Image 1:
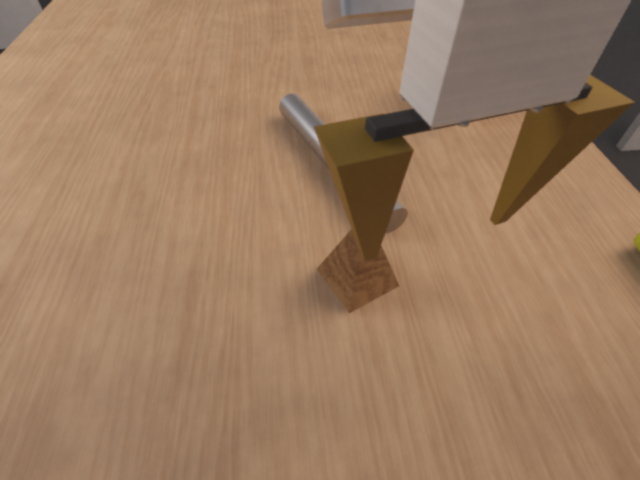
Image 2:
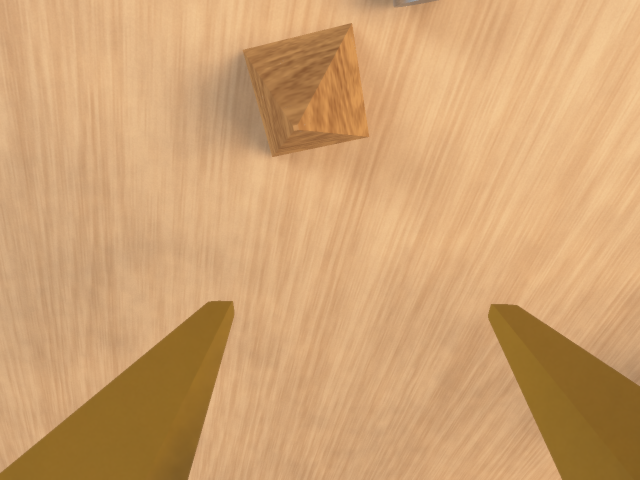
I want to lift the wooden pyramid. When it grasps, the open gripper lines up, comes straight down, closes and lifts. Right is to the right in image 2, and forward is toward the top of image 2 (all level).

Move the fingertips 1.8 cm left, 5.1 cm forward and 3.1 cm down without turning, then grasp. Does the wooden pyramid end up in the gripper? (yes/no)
yes

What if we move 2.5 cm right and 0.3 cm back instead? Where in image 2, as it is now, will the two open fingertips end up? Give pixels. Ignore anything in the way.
(315, 315) and (570, 318)

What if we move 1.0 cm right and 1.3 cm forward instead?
(261, 271) and (532, 274)
